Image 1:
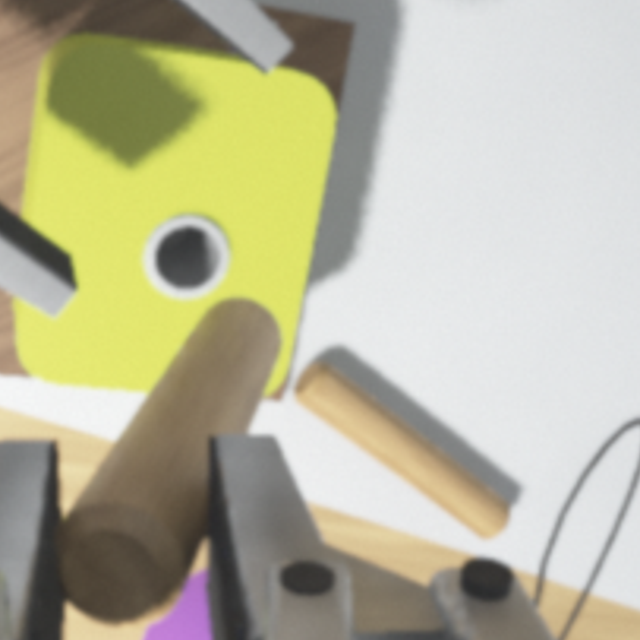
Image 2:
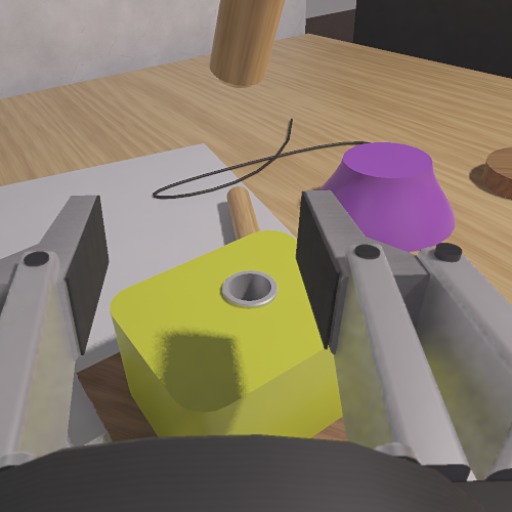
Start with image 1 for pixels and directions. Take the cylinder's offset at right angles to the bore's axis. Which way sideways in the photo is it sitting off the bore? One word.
left
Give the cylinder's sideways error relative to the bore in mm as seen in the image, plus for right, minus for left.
-3.6 mm
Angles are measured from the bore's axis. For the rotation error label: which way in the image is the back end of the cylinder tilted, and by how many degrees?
Left, 20.8°
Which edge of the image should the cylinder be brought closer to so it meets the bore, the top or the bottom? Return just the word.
bottom
